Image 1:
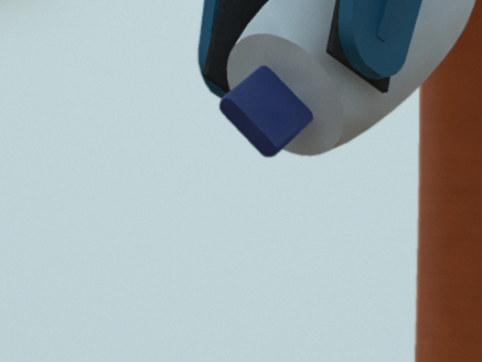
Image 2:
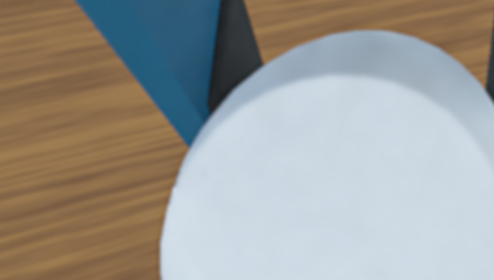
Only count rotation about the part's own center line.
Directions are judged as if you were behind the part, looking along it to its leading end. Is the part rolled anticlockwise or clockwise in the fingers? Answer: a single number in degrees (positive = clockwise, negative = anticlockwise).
28

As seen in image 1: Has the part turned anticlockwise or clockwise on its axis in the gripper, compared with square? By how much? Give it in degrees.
anticlockwise, 28 degrees
